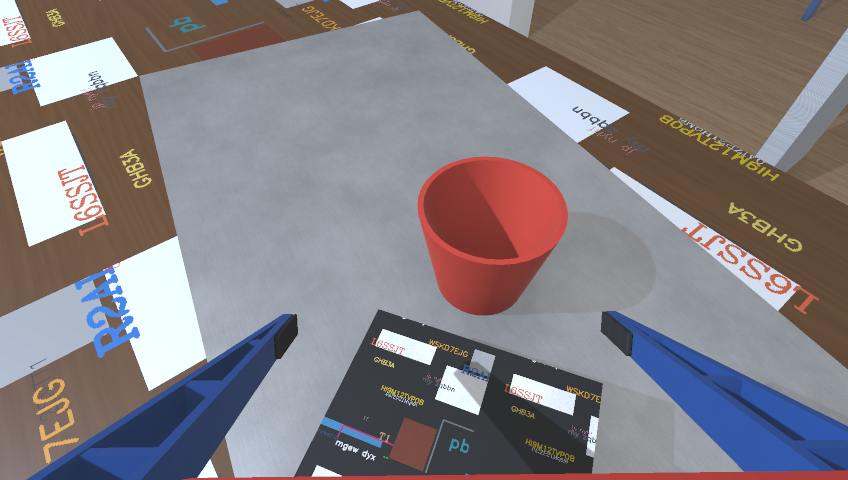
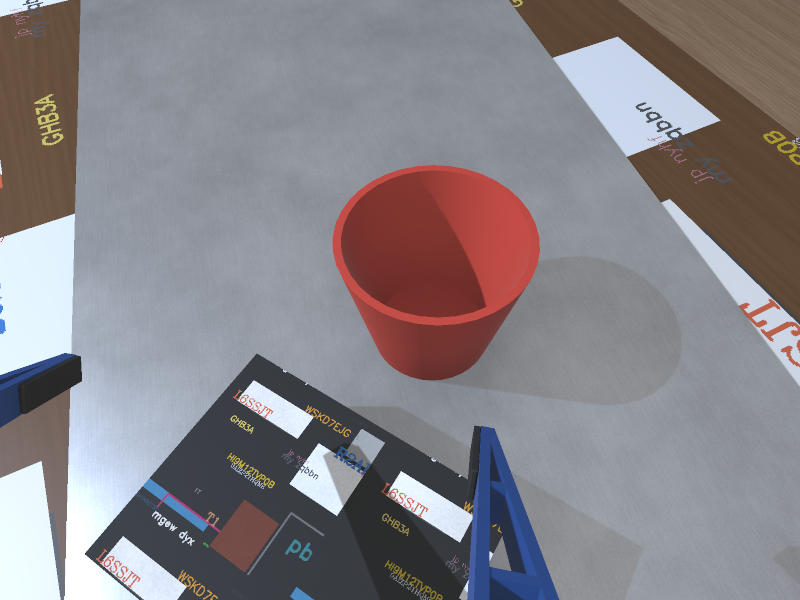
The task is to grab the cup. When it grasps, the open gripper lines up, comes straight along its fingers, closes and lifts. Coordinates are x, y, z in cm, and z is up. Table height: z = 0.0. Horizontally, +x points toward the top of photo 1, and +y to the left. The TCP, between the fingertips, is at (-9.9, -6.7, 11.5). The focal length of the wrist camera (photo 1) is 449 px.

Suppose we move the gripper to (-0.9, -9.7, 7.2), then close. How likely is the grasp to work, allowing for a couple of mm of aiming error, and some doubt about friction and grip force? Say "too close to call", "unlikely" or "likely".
likely
